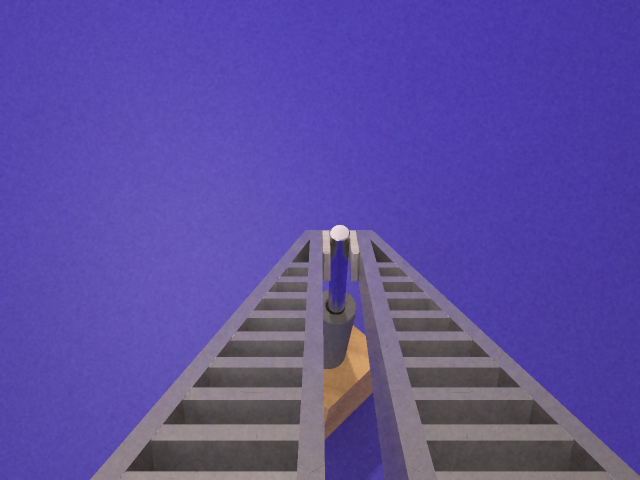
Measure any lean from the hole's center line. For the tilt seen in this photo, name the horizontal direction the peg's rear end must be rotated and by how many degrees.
Right, 3.9°
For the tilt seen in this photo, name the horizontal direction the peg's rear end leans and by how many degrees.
Left, 3.9°
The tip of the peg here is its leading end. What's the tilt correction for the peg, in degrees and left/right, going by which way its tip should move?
3.9° left
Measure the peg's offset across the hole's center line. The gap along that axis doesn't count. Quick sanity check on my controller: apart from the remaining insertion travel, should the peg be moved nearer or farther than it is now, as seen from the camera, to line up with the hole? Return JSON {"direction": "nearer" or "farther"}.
{"direction": "farther"}
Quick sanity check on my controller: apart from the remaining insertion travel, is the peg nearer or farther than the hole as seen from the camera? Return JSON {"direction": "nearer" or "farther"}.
{"direction": "nearer"}
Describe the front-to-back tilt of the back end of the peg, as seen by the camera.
Leaning toward the camera
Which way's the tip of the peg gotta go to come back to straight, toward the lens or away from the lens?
Toward
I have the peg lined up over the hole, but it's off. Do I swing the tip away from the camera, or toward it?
Toward the camera.
